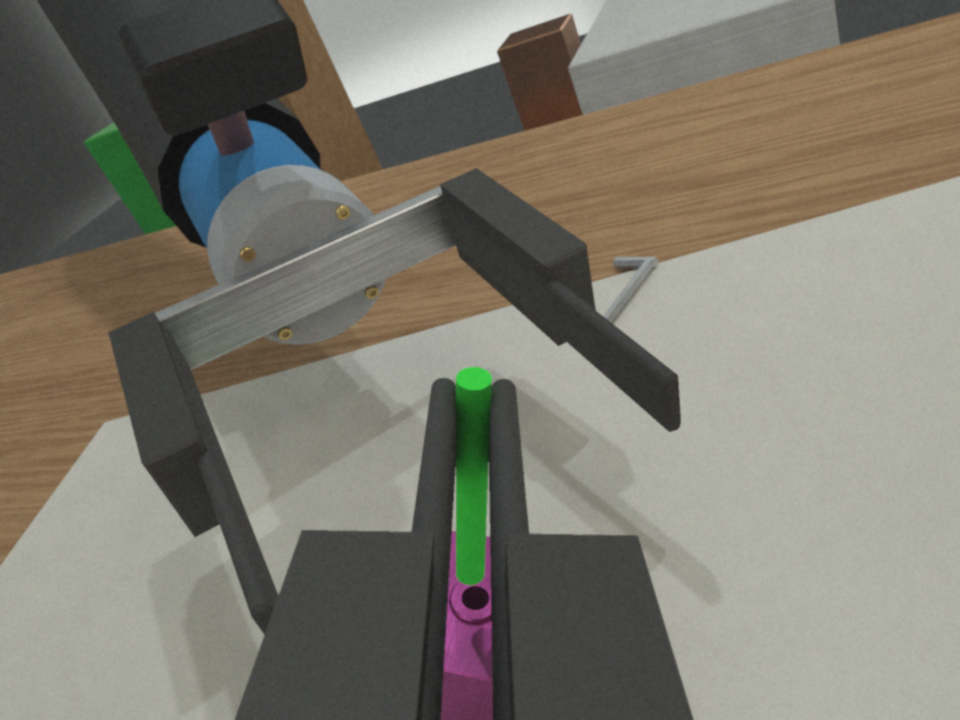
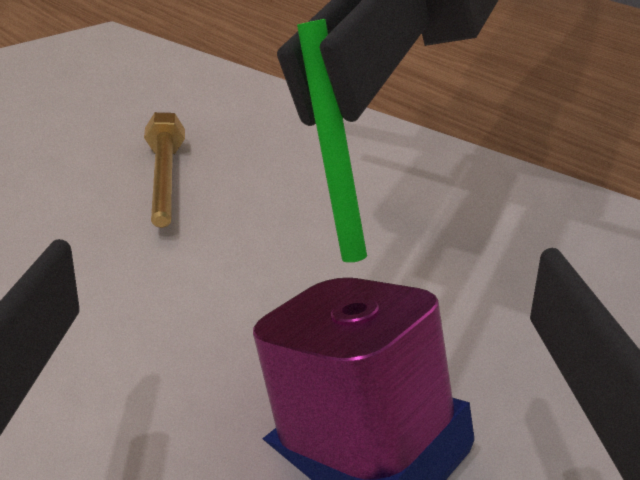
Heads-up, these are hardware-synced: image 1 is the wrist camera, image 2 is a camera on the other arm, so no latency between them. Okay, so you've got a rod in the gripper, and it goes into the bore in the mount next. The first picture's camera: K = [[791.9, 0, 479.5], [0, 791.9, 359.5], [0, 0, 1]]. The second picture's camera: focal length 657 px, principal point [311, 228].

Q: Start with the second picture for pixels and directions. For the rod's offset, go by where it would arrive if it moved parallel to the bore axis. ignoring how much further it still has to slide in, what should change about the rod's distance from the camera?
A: make it closer

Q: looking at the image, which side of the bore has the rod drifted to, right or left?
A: right
